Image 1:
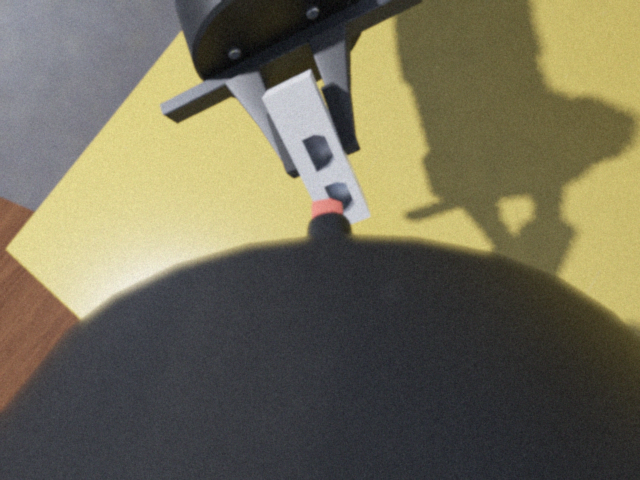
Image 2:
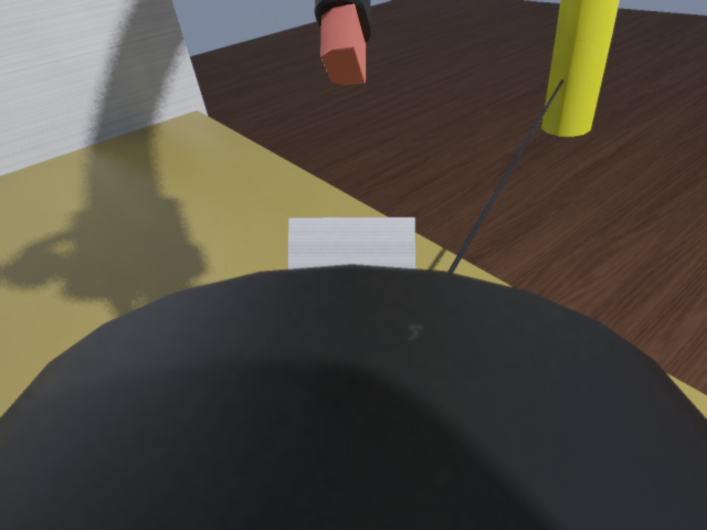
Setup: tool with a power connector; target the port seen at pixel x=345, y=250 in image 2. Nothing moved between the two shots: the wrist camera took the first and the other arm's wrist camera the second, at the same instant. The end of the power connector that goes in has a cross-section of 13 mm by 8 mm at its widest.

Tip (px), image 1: (330, 218)
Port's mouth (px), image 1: (319, 152)
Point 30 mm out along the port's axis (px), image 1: (318, 181)
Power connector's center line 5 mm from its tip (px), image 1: (330, 227)
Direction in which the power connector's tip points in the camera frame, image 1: [-0.01, -0.55, 0.84]
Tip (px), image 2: (342, 68)
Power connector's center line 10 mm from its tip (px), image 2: (343, 30)
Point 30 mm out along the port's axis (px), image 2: (345, 108)
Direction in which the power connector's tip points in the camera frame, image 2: [-0.01, 0.98, -0.19]
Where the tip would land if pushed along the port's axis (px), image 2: (343, 256)
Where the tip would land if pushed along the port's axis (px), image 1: (328, 168)
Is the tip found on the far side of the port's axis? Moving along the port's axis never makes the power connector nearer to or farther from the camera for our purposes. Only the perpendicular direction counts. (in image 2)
Yes
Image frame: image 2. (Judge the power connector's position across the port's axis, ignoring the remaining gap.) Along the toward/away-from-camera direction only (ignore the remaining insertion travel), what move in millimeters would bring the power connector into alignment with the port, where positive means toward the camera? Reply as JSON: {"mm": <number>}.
{"mm": 7}
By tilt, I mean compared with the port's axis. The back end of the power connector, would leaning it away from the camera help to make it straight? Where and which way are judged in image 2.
No
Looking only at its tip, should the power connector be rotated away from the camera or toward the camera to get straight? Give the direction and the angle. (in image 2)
Away from the camera, 3°
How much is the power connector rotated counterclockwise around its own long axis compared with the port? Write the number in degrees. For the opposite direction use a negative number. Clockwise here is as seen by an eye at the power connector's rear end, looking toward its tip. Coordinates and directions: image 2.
-12
